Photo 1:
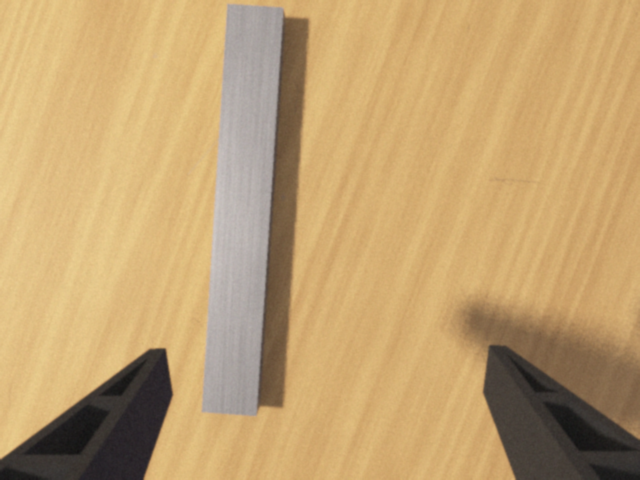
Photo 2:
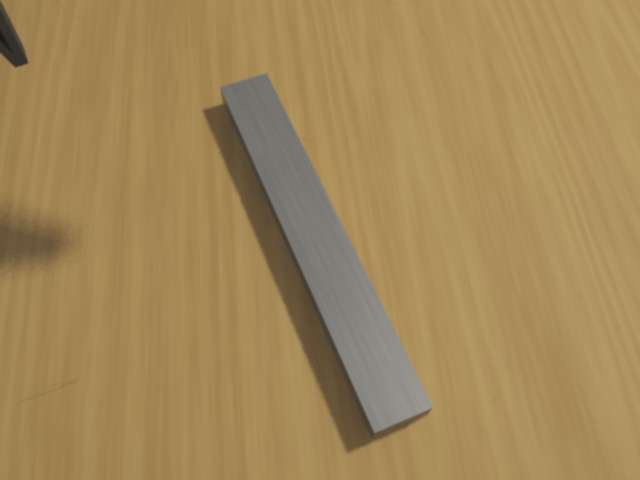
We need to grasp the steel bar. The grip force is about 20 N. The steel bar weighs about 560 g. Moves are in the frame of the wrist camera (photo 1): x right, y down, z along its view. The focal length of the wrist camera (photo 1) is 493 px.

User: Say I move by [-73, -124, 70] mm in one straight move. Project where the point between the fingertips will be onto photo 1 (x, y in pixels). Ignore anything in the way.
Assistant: [143, 17]

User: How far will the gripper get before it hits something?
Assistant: All the way

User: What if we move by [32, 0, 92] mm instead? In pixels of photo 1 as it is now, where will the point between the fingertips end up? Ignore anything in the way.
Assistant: [394, 316]

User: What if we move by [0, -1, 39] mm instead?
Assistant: [325, 337]

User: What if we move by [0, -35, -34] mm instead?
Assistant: [329, 236]

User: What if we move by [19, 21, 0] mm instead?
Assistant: [398, 450]

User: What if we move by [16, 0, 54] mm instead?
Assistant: [367, 332]

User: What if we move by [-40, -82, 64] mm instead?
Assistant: [223, 117]

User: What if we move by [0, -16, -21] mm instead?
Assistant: [329, 323]
